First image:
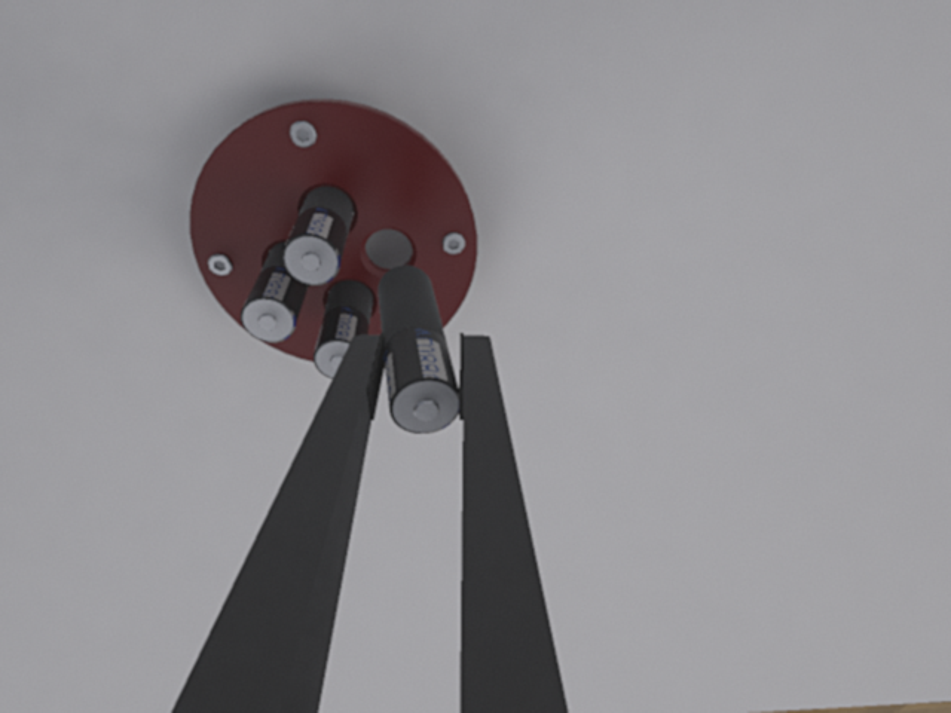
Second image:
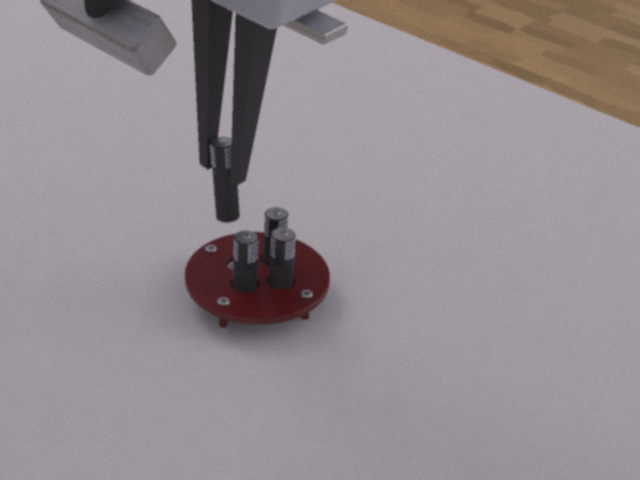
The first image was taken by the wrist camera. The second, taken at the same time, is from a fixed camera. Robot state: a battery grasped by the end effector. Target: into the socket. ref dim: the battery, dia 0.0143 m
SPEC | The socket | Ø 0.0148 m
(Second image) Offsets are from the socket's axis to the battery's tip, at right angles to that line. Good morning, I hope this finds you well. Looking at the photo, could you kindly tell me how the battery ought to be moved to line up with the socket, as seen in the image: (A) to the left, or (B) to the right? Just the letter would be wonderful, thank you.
B
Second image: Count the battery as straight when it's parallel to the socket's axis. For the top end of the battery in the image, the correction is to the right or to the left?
right
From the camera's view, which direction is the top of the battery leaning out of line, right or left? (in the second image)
Left
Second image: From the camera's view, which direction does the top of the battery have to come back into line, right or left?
Right
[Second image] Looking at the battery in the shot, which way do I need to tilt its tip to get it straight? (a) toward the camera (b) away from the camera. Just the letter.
b
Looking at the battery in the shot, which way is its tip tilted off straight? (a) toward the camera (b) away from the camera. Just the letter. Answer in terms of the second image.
a
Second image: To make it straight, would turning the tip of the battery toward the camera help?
No
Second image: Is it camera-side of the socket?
No.
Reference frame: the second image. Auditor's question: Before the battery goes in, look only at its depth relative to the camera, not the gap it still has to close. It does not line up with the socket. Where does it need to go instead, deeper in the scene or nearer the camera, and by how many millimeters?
Nearer the camera, 1 mm
